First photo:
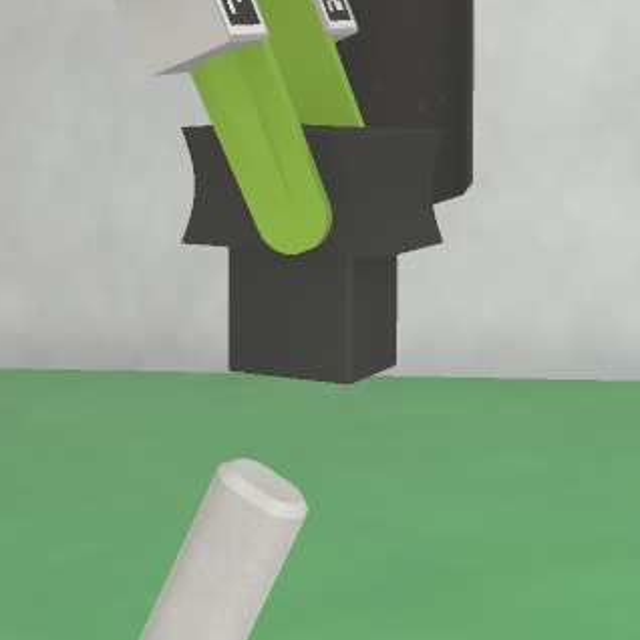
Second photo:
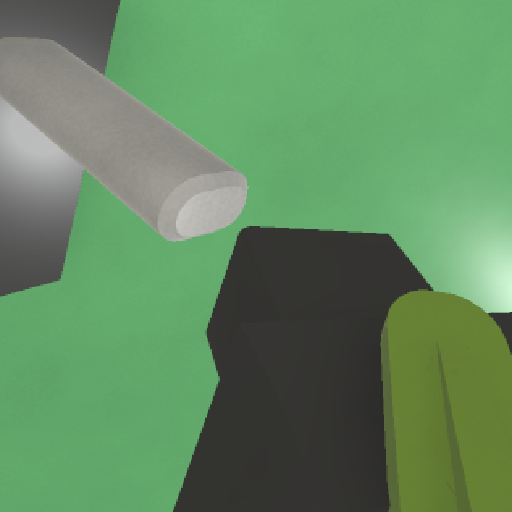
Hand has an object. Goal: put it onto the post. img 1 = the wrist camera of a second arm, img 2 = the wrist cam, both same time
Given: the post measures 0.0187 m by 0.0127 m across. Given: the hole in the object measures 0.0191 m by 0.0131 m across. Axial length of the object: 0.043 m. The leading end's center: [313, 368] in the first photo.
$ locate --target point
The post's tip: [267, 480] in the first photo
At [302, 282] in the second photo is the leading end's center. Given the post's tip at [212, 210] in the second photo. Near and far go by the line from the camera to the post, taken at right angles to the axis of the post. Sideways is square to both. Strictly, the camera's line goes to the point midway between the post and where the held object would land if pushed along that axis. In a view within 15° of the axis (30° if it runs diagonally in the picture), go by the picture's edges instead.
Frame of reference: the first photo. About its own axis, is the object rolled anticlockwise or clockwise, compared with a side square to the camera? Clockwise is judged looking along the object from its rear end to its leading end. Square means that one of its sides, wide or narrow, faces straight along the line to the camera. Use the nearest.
Clockwise
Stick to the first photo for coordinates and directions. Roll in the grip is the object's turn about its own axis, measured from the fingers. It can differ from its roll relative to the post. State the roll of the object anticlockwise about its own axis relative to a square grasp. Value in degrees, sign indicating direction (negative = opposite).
-9
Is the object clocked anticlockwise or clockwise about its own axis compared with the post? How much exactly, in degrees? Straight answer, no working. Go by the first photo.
1 degree clockwise
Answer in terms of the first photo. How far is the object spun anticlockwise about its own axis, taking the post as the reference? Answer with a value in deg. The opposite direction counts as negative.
-1
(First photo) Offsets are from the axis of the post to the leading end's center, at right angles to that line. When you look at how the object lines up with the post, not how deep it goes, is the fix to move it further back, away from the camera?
No
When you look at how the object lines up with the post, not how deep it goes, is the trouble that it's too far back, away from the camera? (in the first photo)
Yes
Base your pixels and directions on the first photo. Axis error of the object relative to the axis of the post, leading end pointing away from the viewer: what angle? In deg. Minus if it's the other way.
-9
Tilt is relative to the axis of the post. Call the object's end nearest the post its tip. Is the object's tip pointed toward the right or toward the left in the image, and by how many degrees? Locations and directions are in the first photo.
Toward the right, 24°
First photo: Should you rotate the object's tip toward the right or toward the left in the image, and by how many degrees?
Toward the left, 24°
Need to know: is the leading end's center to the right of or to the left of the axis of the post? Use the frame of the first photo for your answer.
Left
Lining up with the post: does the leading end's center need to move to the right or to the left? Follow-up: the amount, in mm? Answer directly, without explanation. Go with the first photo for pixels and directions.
1.1 mm right
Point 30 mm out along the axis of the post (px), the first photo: [332, 341]
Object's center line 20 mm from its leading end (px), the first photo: [314, 258]
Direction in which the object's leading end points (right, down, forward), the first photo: [-0.02, 0.99, 0.11]
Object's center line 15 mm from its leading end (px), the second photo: [341, 354]
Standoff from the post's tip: 23.3 mm
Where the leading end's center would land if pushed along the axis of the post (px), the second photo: [206, 207]
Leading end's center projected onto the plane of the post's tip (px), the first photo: [263, 474]
